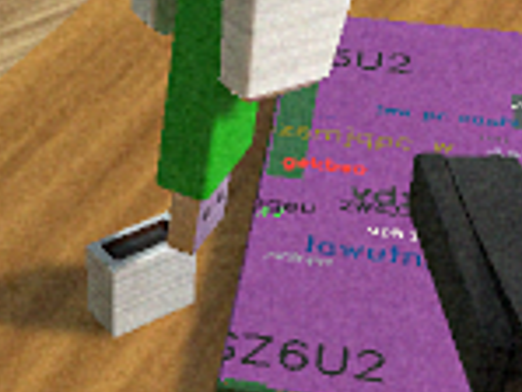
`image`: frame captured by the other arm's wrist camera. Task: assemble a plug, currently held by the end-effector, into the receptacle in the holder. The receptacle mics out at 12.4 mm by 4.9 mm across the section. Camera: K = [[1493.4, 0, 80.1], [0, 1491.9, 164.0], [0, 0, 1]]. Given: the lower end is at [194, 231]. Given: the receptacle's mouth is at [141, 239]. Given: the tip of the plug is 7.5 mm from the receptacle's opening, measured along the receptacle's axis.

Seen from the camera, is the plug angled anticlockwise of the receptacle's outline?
Yes
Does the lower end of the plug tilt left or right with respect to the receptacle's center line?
Left
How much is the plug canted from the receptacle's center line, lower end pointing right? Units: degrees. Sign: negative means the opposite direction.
-5
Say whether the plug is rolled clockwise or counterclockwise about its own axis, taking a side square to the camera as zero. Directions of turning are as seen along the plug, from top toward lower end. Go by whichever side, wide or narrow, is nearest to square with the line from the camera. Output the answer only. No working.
Clockwise
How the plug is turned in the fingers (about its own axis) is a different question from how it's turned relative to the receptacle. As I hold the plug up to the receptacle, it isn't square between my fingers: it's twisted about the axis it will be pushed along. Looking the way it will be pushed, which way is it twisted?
Counterclockwise
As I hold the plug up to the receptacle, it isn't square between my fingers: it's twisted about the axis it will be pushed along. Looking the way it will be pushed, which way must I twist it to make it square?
Clockwise
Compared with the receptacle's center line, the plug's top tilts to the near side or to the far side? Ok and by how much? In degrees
Far side, 3°
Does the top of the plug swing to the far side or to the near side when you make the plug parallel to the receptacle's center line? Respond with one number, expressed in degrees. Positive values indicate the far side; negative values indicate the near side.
-3
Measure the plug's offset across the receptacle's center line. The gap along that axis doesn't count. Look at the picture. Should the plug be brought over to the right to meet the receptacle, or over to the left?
left
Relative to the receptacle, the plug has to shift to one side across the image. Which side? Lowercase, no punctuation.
left
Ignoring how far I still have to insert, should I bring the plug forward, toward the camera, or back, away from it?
I should bring it back.
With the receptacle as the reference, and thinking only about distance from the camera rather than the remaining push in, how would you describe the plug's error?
Closer to the camera than the target
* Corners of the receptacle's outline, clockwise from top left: [99, 245], [165, 217], [182, 234], [116, 262]
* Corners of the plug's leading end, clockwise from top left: [197, 206], [224, 216], [192, 256], [164, 246]
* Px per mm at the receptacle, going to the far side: 4.1
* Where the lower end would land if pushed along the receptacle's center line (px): [193, 269]
